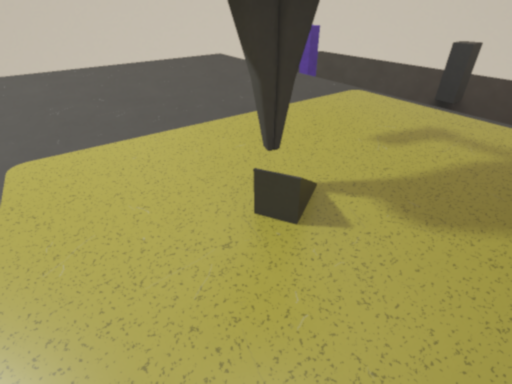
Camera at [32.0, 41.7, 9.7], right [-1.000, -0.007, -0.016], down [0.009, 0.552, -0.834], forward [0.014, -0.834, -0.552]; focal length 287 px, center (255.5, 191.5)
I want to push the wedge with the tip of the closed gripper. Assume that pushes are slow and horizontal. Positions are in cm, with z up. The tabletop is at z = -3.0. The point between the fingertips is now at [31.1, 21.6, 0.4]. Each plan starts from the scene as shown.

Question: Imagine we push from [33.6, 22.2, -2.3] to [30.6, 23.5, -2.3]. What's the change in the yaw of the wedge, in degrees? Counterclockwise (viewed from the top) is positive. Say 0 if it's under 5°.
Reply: -19

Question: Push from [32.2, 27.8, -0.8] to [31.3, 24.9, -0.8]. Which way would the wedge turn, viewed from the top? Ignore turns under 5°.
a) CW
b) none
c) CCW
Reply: a

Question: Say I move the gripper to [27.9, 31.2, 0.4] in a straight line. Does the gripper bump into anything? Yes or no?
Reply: Yes

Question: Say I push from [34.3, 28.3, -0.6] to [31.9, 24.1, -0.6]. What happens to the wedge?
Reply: It slides, and turns clockwise by about 30° (seen from above).

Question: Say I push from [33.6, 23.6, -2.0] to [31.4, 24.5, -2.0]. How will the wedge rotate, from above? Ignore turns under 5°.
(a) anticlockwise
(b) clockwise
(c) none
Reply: a

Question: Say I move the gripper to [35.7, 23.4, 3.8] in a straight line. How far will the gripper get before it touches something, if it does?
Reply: All the way

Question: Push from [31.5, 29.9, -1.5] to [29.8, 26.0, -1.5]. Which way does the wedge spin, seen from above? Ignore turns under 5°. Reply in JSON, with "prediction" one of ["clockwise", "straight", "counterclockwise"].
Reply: {"prediction": "counterclockwise"}

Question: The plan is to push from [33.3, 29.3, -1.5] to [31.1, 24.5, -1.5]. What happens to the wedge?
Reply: It slides, and turns clockwise by about 20° (seen from above).

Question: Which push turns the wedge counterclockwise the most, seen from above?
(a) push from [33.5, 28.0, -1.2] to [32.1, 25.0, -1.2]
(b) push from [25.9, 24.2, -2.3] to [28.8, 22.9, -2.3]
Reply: (b)

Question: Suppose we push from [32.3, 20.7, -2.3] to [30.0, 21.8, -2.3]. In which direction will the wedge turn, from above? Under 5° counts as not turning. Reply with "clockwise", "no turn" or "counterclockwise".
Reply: clockwise
